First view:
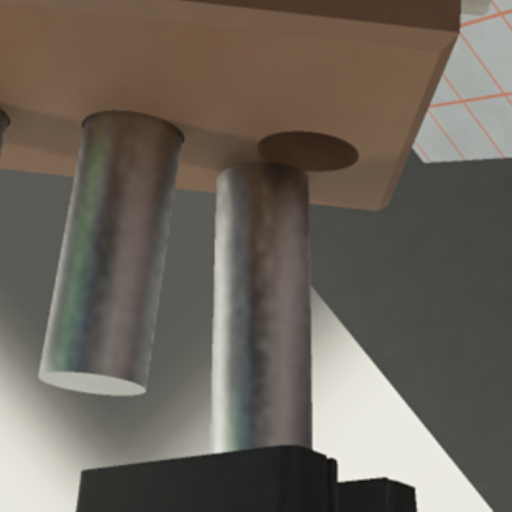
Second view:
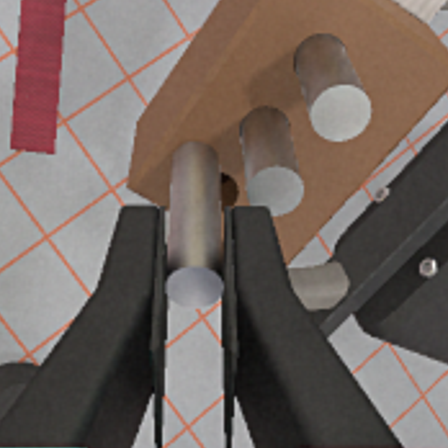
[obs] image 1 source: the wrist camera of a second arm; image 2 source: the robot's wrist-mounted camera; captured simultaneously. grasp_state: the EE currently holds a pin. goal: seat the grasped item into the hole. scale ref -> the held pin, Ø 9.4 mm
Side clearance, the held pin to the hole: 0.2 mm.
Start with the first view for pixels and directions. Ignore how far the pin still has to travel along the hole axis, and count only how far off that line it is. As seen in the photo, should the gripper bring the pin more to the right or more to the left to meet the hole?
It should bring it more to the right.
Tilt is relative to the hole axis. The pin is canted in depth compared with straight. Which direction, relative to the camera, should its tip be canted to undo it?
Toward the camera
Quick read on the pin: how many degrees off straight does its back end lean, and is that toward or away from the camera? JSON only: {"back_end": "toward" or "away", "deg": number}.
{"back_end": "toward", "deg": 3.7}
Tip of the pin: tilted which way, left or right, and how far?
5.7° to the left
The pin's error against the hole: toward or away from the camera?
Away
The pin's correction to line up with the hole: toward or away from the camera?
Toward
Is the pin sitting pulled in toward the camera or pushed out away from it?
Pushed out away from the camera, 7 mm.
